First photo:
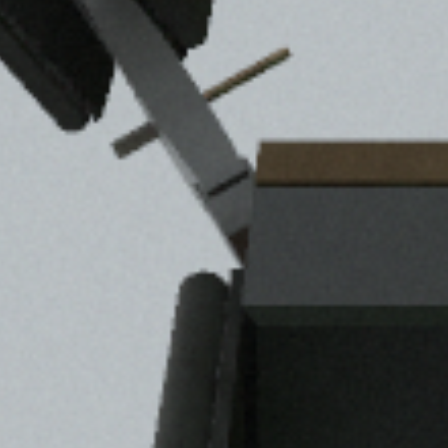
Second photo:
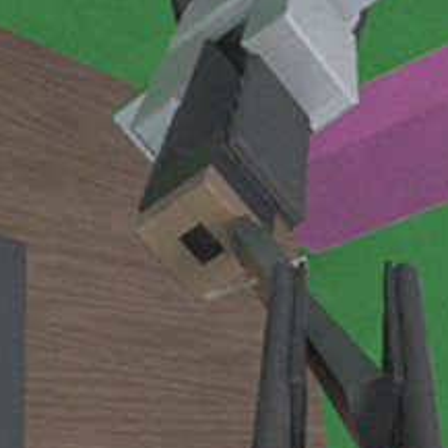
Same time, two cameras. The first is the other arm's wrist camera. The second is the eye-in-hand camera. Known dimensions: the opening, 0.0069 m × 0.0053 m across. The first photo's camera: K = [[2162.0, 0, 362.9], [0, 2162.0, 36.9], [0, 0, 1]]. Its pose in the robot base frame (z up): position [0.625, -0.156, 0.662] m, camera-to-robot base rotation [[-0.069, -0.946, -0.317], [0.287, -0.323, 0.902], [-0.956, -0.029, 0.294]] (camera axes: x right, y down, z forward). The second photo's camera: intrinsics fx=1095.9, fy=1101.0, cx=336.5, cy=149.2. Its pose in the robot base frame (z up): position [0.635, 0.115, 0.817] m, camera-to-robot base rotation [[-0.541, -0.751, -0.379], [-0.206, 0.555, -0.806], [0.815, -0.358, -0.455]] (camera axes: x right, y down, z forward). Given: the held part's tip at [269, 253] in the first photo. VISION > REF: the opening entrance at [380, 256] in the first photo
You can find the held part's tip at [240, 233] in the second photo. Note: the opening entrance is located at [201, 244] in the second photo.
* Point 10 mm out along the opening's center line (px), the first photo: [379, 192]
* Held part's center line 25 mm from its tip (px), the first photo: [178, 115]
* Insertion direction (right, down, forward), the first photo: [0.00, 0.38, -0.93]
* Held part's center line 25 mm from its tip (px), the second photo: [270, 274]
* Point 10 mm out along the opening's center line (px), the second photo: [195, 272]
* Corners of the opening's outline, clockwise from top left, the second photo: [177, 238], [200, 222], [225, 250], [202, 266]
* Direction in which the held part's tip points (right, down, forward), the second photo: [-0.26, -0.17, 0.95]
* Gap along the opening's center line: 3.0 mm
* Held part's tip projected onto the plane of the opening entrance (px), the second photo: [241, 225]
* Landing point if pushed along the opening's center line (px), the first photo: [268, 273]

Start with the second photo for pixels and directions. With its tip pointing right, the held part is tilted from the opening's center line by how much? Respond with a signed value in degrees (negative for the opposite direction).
-12

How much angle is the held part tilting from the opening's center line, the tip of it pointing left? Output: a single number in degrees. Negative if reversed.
12

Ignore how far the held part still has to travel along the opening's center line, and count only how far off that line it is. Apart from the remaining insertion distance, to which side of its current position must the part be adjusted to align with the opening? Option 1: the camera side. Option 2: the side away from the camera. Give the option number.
2

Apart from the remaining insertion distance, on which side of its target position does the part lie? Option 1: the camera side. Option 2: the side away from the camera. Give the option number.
1

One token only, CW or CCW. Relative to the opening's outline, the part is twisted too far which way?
CW

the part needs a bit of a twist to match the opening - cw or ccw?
ccw

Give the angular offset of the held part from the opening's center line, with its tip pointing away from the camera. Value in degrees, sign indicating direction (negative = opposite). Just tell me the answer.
15

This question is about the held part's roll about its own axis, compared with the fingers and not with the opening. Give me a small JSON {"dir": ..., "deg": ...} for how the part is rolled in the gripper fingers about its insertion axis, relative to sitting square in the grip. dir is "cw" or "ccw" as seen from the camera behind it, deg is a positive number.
{"dir": "ccw", "deg": 15}
